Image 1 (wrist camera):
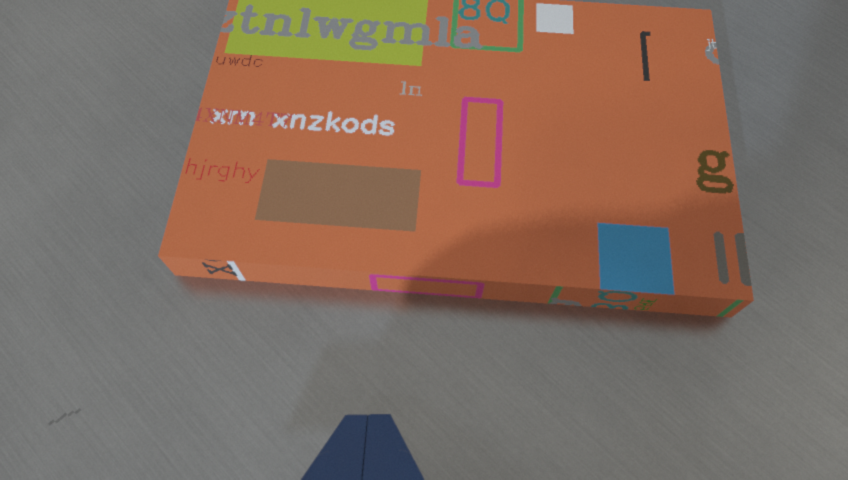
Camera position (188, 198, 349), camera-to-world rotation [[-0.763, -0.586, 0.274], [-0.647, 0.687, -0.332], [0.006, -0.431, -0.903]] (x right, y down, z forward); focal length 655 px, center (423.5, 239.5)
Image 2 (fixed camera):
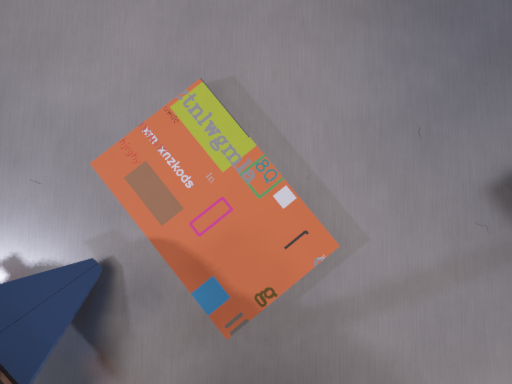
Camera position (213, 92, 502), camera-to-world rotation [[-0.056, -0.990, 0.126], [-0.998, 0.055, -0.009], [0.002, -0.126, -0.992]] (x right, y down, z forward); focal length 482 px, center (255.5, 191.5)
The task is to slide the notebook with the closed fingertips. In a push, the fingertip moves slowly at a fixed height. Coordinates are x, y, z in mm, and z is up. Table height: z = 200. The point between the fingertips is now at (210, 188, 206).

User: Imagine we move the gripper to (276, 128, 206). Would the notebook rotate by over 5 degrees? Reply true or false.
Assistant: true

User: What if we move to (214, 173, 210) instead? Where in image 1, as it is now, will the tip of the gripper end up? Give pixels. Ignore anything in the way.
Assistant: (404, 368)
